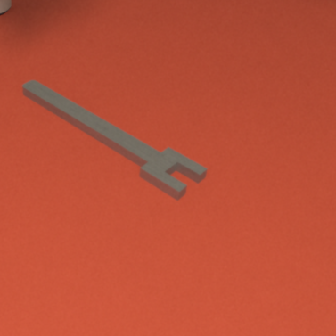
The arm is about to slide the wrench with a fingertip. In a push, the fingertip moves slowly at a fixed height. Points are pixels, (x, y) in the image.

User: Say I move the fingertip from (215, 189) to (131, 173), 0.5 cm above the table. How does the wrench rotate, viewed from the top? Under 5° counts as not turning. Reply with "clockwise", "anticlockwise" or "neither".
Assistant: clockwise

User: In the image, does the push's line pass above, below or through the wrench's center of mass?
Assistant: Below it

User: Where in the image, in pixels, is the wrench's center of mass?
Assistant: (107, 133)

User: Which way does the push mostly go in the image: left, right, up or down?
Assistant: left
